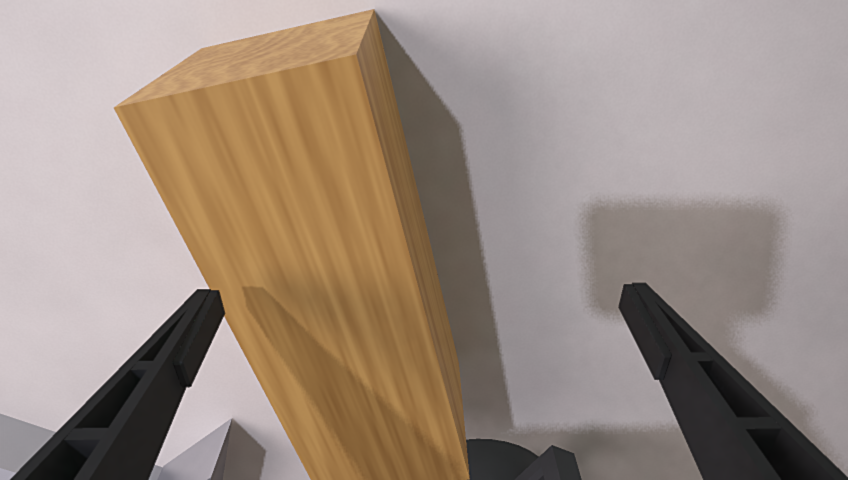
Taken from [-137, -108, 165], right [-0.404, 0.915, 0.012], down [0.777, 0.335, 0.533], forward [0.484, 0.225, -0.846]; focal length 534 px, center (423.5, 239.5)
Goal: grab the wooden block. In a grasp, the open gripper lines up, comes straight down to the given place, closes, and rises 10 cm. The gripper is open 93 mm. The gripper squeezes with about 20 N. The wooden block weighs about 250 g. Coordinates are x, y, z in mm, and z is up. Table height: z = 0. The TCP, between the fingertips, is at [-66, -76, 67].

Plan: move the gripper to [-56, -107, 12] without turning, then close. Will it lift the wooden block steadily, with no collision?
Yes.

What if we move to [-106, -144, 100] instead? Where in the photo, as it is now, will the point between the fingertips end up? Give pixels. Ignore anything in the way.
[25, 38]

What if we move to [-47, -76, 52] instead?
[394, 313]

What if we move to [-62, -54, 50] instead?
[489, 295]

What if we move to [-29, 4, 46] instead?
[596, 412]

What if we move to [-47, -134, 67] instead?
[152, 276]

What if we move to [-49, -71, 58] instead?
[413, 329]

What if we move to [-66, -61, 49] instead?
[472, 273]
